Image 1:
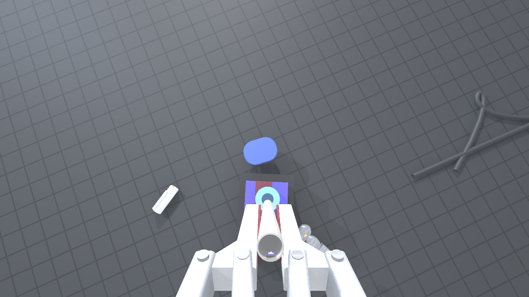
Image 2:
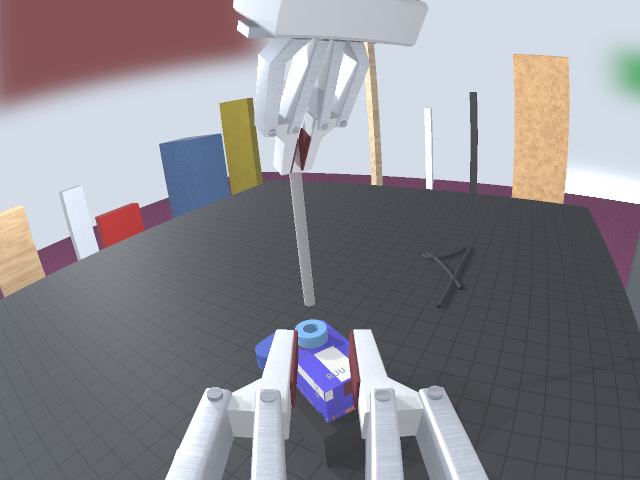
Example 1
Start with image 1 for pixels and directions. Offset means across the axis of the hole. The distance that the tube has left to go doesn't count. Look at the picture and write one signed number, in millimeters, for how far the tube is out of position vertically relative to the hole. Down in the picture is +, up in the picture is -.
+3 mm
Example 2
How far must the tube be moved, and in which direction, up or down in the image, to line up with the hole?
3 mm up
